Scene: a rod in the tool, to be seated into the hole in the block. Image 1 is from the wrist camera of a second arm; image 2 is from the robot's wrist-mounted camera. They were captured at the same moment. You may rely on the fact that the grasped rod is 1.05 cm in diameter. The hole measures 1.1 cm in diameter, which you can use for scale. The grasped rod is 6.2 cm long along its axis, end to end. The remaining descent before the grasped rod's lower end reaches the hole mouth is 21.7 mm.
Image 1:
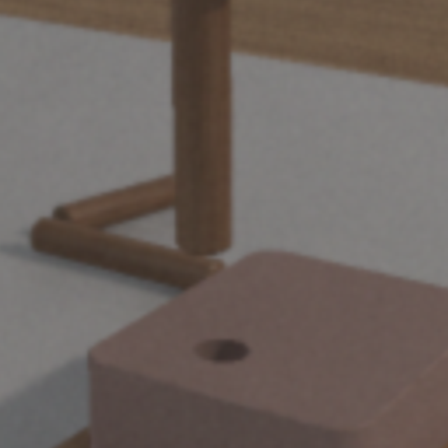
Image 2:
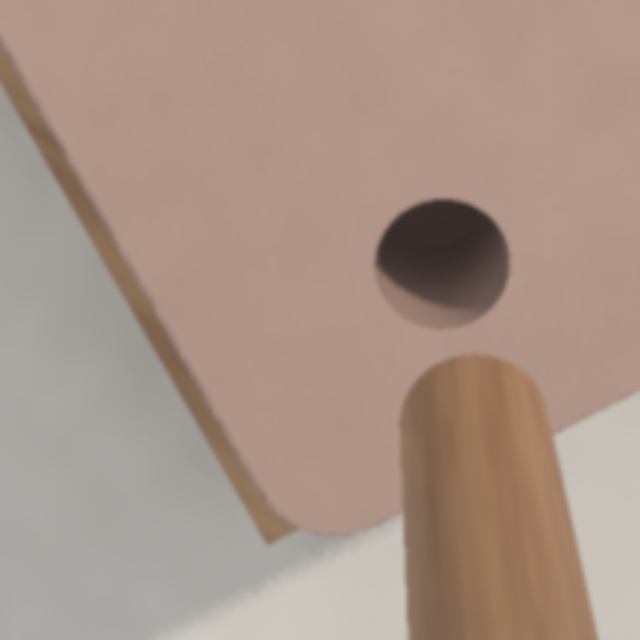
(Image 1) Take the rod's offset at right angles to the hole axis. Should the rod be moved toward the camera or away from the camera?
away from the camera
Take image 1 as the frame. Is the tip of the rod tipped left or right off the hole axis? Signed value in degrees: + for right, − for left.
2
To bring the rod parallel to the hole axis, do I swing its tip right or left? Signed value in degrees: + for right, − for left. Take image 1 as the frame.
-2
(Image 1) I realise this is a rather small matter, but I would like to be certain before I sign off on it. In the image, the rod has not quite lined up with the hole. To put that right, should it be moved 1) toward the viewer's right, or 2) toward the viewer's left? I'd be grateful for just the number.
1
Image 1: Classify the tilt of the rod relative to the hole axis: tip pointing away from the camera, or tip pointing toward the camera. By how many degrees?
3° toward
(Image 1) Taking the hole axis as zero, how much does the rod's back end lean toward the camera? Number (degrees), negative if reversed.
-3
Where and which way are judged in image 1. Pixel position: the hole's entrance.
(221, 350)
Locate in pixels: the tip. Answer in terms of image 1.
(204, 248)
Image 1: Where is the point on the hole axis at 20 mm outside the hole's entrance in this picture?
(223, 253)
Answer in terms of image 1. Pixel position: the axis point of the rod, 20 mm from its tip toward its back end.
(202, 141)
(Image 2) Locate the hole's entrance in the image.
(442, 264)
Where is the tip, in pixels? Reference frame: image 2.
(473, 420)
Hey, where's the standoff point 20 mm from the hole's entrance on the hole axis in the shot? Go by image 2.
(467, 353)
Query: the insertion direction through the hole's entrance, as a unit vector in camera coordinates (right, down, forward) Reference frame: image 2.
[-0.01, -0.16, 0.99]
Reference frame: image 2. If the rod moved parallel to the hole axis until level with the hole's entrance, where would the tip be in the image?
(445, 316)
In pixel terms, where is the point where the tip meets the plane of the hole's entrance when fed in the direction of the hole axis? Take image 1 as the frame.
(202, 355)
